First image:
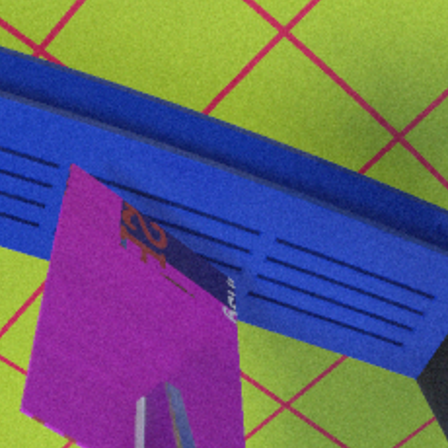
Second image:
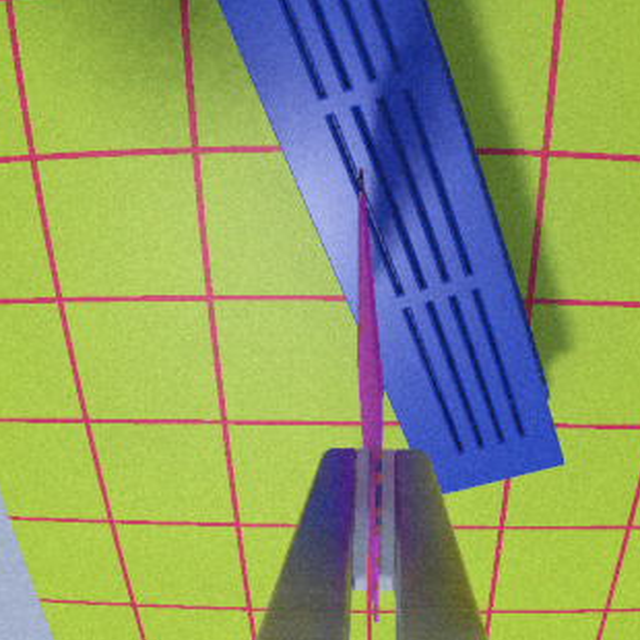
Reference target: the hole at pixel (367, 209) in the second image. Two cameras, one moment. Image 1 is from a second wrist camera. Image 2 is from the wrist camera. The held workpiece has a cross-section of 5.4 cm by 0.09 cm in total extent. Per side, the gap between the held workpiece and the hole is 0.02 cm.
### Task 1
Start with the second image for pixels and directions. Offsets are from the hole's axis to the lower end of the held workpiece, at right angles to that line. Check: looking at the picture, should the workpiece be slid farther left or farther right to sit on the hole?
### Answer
Farther right
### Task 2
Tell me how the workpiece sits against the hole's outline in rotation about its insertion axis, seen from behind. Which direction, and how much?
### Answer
Clockwise, 20 degrees
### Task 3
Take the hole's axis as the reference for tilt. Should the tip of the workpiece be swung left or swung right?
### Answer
It should be swung right.
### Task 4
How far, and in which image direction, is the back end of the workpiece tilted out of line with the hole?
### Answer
3° to the right
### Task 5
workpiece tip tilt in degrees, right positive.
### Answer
-3
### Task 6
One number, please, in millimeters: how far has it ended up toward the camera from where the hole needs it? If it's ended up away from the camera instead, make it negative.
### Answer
-7 mm
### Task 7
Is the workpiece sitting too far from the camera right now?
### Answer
Yes
